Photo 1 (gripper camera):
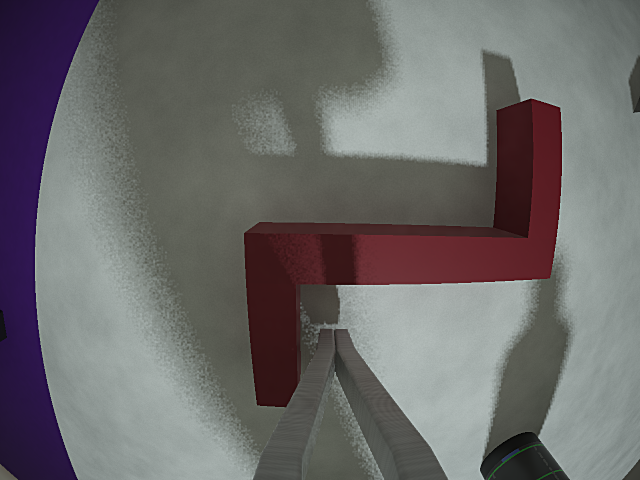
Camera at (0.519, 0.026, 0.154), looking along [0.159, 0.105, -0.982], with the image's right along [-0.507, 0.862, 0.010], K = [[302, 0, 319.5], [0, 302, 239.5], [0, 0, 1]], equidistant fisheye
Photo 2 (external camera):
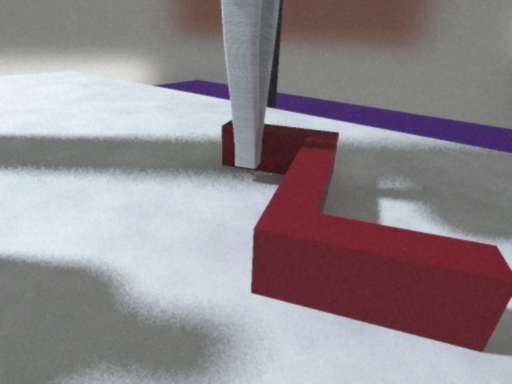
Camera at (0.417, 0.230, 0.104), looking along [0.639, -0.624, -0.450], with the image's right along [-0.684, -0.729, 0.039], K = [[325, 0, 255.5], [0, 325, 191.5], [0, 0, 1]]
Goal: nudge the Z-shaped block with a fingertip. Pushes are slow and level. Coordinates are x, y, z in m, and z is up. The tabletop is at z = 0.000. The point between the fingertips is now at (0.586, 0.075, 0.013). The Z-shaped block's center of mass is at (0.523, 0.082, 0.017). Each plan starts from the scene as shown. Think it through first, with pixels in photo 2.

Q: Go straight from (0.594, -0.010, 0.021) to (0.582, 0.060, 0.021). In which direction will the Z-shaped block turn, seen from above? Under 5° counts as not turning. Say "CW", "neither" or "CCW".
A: Center of mass: (307, 190)
Path: (310, 131) to (266, 150)
Looking along the push, its line passes 0.054 m right of the center of mass.
Pushing on the right turns it counterclockwise.
Answer: CCW

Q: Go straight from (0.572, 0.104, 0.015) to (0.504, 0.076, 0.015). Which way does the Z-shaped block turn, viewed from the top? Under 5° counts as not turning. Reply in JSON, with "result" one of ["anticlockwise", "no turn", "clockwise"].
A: Center of mass: (307, 190)
Path: (229, 175) to (339, 201)
Looking along the push, its line passes 0.002 m right of the center of mass.
That leaves almost no lever to turn it.
Answer: {"result": "no turn"}

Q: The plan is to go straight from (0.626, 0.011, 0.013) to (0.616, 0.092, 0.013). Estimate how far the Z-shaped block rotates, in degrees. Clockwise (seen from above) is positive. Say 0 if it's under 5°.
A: Center of mass: (307, 190)
Path: (269, 135) to (205, 156)
Looking along the push, its line passes 0.094 m right of the center of mass.
Pushing on the right turns it counterclockwise.
Answer: -21

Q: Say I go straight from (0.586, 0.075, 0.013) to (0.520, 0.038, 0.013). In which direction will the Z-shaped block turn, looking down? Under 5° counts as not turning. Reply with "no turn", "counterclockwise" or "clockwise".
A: Center of mass: (307, 190)
Path: (248, 163) to (350, 179)
Looking along the push, its line passes 0.037 m left of the center of mass.
Pushing on the left turns it clockwise.
Answer: clockwise

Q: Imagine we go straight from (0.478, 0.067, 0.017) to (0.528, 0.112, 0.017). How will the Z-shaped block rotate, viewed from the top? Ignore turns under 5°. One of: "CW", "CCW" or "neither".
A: Center of mass: (307, 190)
Path: (388, 211) to (268, 202)
Looking along the push, its line passes 0.019 m left of the center of mass.
Pushing on the left turns it clockwise.
Answer: CW

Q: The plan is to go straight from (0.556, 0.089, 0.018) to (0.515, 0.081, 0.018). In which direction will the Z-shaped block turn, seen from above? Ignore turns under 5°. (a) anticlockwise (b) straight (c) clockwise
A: Center of mass: (307, 190)
Path: (261, 174) to (320, 192)
The line of the push goes through the center of mass.
That leaves almost no lever to turn it.
Answer: b
